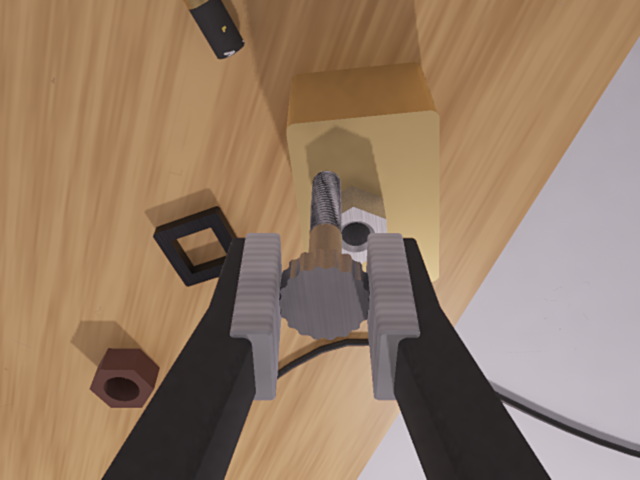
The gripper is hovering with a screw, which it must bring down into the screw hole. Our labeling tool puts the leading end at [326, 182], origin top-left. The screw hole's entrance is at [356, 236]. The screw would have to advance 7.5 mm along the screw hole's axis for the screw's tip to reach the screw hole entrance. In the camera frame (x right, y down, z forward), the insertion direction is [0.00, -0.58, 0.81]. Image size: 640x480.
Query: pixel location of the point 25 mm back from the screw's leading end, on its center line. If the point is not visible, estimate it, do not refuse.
[325, 230]
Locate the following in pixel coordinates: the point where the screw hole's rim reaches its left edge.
[341, 237]
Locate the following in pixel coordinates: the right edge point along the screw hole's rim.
[370, 236]
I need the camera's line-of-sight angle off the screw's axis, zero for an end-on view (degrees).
27.5
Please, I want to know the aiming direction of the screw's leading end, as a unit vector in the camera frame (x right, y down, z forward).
[0.02, -0.54, 0.84]
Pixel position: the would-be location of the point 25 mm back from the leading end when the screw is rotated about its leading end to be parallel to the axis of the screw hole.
[327, 234]
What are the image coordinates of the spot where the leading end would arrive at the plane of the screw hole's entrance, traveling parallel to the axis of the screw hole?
[326, 169]
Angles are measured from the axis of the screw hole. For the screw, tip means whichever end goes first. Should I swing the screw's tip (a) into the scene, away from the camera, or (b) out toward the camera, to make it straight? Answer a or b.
b
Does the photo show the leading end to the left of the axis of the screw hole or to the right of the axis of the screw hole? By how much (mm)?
8 mm left
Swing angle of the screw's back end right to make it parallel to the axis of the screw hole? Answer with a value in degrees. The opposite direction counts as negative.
+0.7
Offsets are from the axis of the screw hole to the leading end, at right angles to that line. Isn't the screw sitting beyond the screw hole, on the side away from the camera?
No
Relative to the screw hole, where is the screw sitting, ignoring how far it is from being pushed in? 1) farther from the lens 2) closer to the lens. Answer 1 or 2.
2
